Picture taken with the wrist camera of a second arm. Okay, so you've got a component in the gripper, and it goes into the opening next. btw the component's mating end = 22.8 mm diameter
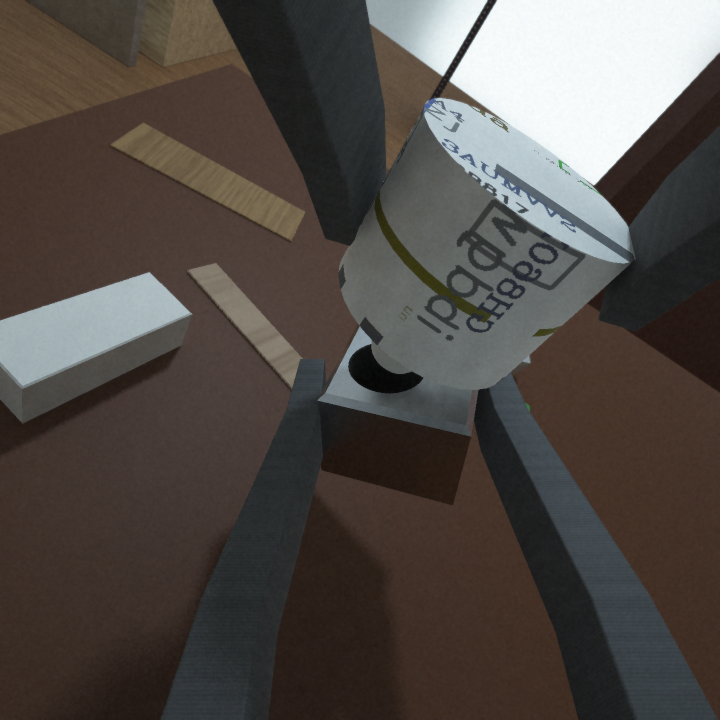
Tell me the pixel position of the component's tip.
(392,355)

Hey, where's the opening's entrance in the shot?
(386,366)

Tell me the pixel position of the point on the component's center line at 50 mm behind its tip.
(499,217)

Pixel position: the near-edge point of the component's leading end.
(390,371)

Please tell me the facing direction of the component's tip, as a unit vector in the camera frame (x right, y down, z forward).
[-0.43, 0.60, 0.67]

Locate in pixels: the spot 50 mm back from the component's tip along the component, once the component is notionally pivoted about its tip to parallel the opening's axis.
(406,184)

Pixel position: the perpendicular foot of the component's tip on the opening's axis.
(388,349)

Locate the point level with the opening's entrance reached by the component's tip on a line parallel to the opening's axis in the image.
(390,372)

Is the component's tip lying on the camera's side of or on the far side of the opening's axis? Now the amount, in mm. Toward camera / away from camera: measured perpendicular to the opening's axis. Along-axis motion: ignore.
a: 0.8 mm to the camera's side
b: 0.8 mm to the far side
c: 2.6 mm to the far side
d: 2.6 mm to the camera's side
d

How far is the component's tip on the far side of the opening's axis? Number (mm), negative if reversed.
-2.6

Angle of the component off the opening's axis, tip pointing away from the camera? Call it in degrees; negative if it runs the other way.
5

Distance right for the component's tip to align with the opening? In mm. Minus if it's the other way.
-1.3

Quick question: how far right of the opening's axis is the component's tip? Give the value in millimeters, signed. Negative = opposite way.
1.3
